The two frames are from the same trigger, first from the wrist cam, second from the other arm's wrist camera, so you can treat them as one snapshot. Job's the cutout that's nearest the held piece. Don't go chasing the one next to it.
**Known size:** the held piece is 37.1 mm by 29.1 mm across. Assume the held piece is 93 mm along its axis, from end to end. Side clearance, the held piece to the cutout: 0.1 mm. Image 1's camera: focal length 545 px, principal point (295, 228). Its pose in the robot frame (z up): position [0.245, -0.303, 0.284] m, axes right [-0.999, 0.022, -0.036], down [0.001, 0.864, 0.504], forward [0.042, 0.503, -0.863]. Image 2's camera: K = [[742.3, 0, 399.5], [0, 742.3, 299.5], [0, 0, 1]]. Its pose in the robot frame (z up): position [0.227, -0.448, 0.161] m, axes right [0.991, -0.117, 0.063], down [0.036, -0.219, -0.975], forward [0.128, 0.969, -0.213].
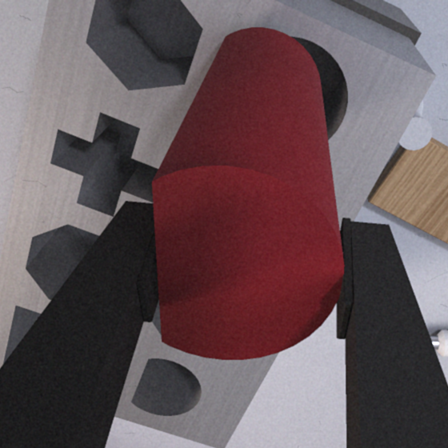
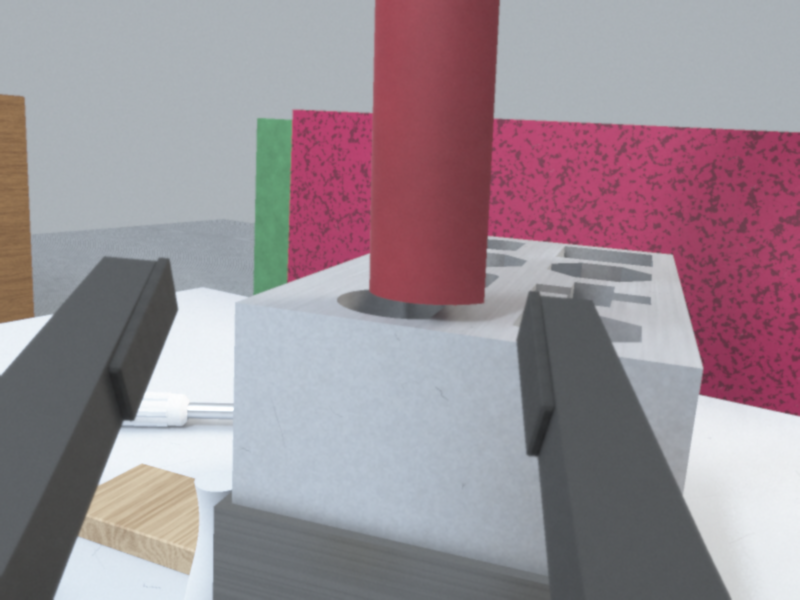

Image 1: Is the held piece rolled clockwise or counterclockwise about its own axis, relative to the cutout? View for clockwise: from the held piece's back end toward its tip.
counterclockwise
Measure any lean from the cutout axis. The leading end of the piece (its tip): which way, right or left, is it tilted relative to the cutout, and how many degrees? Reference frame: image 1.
Left, 2°
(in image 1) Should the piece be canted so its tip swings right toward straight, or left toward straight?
Right
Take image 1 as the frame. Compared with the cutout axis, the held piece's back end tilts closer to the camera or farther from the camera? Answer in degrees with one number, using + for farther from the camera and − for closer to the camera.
+1
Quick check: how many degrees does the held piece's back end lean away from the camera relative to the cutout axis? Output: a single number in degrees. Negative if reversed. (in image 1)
+1
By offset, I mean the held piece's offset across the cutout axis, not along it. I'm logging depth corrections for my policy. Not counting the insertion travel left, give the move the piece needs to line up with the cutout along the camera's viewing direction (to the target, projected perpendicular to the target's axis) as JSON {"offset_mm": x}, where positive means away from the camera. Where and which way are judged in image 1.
{"offset_mm": 1.4}
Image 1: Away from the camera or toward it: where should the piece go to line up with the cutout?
Away from it
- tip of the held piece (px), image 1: (259, 91)
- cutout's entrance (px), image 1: (287, 98)
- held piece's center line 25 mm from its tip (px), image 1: (254, 120)
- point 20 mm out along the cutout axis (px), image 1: (284, 120)
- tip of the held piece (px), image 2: (438, 291)
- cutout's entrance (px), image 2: (405, 302)
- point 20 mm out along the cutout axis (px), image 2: (410, 230)
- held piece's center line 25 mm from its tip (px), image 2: (441, 197)
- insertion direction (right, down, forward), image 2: [-0.06, 0.98, 0.21]
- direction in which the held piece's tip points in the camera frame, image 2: [-0.03, 0.98, 0.20]
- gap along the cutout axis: 4.4 mm
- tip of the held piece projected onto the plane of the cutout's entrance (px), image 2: (436, 306)
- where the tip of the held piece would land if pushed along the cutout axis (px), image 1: (261, 87)
